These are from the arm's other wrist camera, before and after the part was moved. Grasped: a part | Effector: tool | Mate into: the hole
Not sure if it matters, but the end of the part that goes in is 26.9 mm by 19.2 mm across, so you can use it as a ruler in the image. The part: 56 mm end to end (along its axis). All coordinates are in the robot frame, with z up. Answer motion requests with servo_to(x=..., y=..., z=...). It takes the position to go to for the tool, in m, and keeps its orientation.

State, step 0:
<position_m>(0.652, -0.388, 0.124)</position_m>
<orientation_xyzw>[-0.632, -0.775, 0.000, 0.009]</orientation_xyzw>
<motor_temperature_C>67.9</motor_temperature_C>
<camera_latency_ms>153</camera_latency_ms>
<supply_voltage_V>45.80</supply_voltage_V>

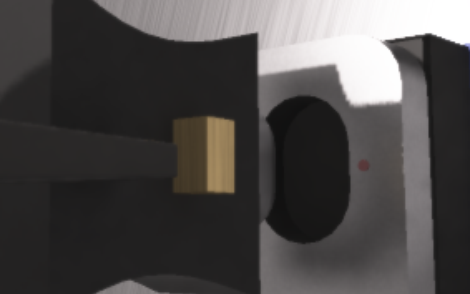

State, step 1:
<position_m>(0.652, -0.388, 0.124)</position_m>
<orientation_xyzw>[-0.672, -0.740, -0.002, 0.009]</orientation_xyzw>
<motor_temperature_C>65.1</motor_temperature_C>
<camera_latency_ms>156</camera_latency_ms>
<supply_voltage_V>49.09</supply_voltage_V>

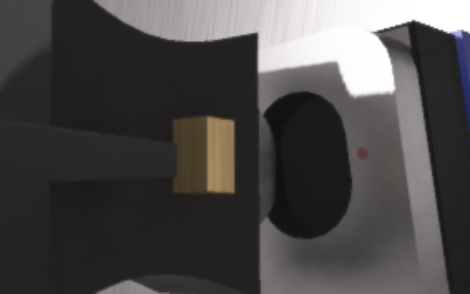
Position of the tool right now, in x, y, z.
(0.652, -0.388, 0.124)
